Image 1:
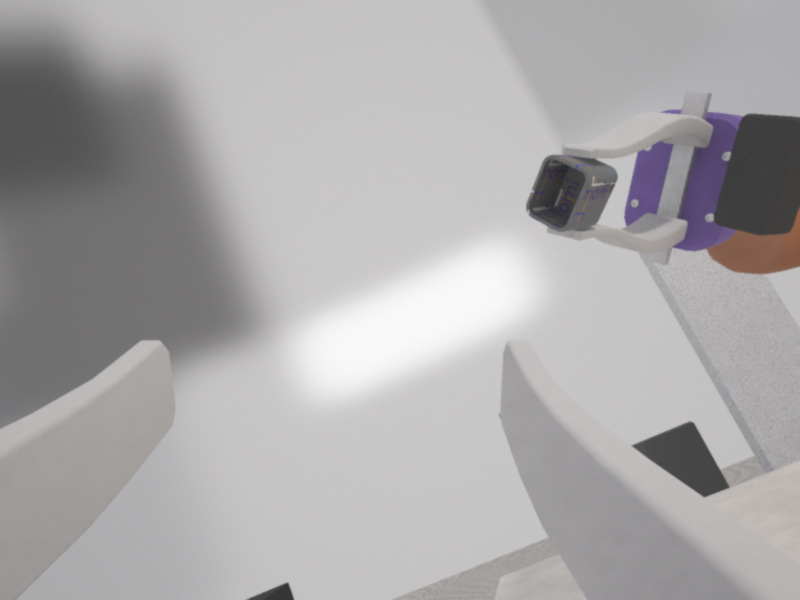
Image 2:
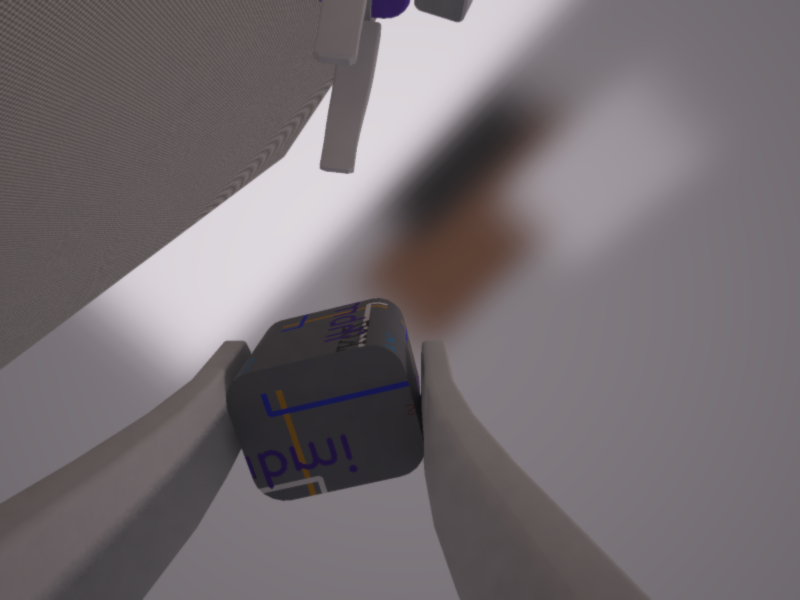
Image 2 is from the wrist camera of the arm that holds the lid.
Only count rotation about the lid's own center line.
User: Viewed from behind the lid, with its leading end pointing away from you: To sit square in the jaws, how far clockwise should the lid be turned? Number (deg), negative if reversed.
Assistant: 13.9

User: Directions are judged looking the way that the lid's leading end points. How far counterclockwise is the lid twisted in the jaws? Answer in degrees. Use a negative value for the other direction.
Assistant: 13.9

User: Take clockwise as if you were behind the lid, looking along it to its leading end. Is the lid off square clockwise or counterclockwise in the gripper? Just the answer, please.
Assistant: counterclockwise

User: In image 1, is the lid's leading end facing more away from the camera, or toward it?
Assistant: toward
